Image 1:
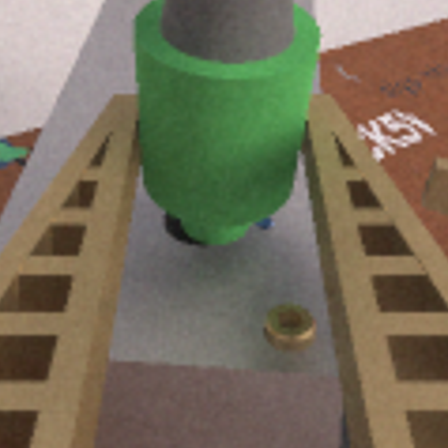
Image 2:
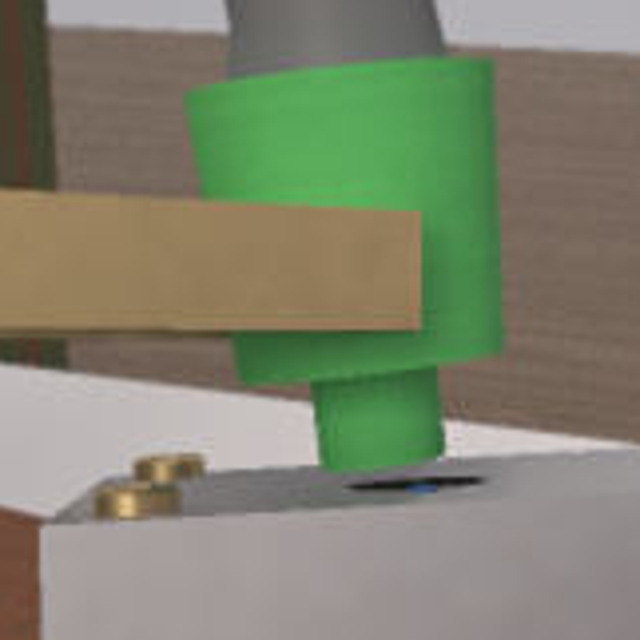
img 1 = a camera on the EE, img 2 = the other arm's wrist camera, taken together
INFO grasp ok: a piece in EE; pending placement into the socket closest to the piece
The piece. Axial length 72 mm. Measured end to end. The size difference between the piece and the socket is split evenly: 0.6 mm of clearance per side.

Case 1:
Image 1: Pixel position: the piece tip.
(215, 220)

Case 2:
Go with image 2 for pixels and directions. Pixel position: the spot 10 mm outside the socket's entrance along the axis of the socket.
(411, 341)

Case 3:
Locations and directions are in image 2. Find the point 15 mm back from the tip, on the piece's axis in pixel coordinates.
(359, 247)

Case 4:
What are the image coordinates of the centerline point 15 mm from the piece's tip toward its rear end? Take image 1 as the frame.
(221, 116)

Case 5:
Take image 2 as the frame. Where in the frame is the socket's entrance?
(417, 483)

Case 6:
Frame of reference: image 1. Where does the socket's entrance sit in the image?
(202, 220)

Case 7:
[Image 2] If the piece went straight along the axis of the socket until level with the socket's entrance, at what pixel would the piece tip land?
(385, 487)

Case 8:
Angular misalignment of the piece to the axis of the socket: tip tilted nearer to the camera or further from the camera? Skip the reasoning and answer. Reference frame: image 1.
Further

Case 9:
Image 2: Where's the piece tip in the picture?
(383, 461)

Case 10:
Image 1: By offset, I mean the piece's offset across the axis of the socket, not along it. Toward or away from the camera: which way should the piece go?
Away from the camera

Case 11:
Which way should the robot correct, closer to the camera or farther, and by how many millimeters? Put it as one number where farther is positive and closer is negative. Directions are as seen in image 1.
+2 mm

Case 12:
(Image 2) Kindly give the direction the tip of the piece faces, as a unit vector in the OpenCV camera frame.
[0.12, 0.99, -0.05]

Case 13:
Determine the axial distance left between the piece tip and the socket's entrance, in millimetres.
2

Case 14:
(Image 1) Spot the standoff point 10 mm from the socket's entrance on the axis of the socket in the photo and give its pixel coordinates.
(204, 149)

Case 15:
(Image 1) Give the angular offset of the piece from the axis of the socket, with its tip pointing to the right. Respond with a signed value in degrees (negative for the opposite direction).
-2

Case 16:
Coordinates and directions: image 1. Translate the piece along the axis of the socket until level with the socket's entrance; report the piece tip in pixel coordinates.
(215, 232)

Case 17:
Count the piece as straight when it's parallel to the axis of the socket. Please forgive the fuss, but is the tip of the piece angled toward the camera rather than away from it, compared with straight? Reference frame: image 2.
No

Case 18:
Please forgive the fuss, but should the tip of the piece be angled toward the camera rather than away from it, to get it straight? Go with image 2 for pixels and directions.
Yes
